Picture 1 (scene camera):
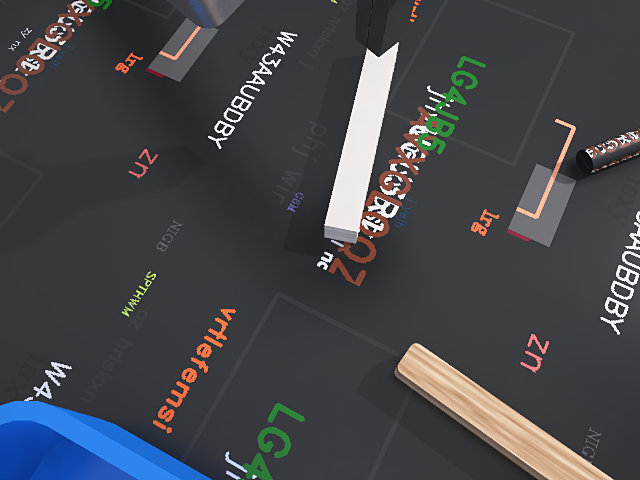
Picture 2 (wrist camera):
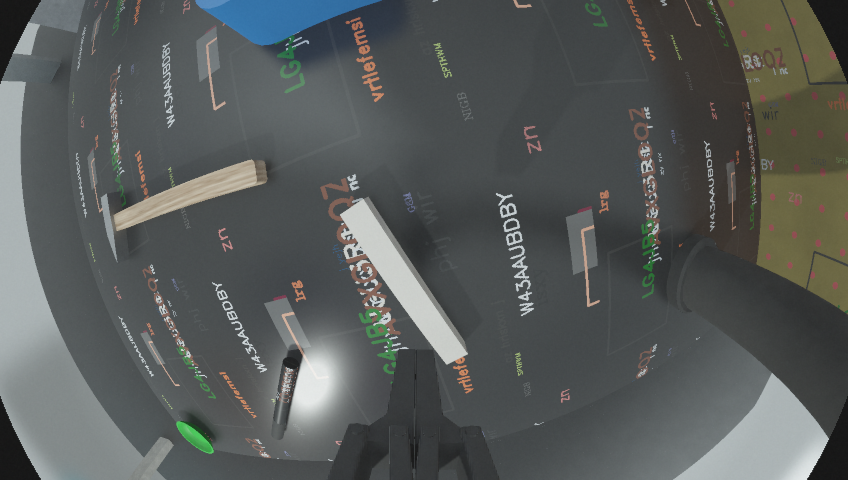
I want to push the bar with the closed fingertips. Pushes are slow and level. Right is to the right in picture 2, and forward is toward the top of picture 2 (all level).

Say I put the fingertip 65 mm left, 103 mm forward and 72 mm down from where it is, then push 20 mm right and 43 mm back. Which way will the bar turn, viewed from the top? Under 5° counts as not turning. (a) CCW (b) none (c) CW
b
